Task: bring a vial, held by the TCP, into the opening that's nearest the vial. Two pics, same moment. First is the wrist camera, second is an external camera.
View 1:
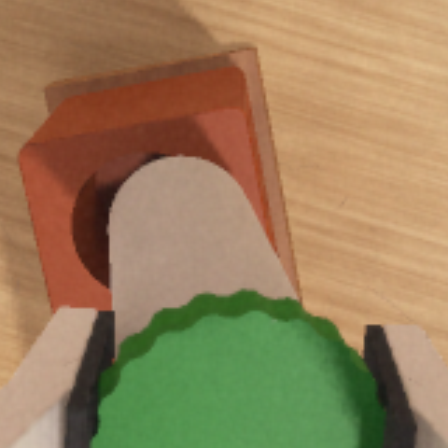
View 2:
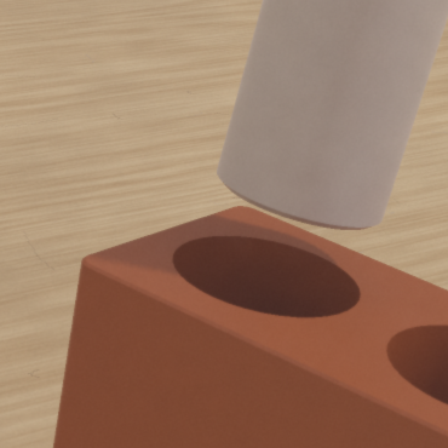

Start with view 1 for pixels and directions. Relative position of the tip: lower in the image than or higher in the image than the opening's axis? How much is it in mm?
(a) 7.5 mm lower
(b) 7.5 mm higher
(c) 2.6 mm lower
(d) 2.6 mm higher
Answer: d
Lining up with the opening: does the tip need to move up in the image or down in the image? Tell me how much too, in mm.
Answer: Down, 2.6 mm
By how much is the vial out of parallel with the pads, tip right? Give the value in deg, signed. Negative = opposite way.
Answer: -5.9
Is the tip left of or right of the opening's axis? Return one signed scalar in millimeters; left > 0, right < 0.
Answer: -6.7
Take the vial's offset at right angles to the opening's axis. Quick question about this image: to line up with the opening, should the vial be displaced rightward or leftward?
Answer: It should be displaced leftward.
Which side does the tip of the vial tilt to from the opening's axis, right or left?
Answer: Left
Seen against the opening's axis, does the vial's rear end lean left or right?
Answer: Right
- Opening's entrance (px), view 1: (146, 226)
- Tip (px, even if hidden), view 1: (180, 225)
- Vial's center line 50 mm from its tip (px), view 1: (202, 307)
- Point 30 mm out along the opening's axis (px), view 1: (135, 268)
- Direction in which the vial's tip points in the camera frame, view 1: [-0.08, -0.24, 0.97]
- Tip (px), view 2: (298, 200)
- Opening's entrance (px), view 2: (267, 274)
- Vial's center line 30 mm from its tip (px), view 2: (357, 2)
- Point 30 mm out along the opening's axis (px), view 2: (309, 78)
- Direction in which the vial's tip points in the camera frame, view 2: [-0.28, 0.89, 0.36]
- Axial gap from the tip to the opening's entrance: 10.0 mm
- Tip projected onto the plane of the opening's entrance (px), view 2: (284, 261)
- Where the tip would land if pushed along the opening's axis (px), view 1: (182, 213)
